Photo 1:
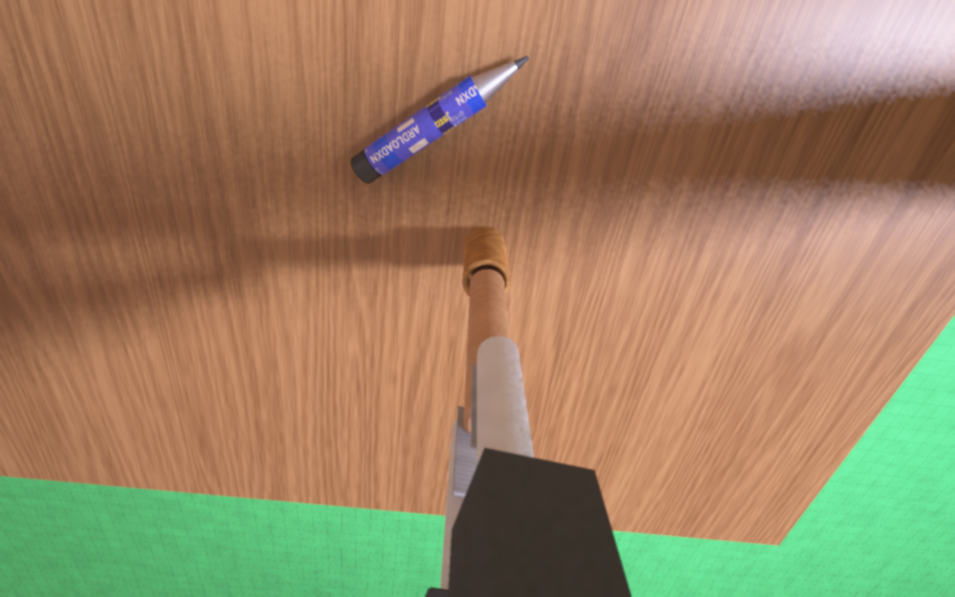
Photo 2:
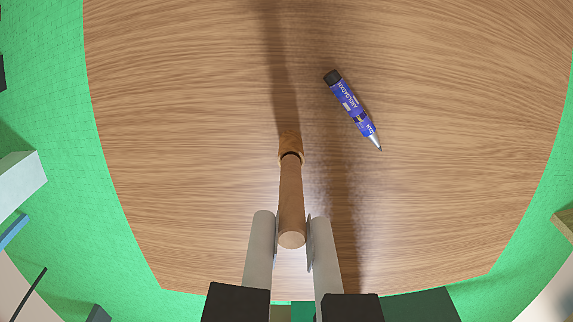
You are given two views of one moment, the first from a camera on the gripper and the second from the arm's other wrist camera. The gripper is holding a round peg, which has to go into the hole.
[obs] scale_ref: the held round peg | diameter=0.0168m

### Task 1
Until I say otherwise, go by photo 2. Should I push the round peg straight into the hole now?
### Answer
Yes. It's lined up and straight, so slide it straight in.
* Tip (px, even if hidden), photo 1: [487, 284]
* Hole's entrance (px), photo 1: [486, 282]
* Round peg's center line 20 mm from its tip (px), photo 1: [487, 303]
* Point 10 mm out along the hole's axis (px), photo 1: [486, 291]
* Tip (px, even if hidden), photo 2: [290, 162]
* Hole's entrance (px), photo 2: [291, 161]
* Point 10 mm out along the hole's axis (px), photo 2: [291, 166]
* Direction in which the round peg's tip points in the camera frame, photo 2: [0.00, -0.46, 0.89]
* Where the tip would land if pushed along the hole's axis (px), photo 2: [290, 161]
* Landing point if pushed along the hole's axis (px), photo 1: [487, 282]
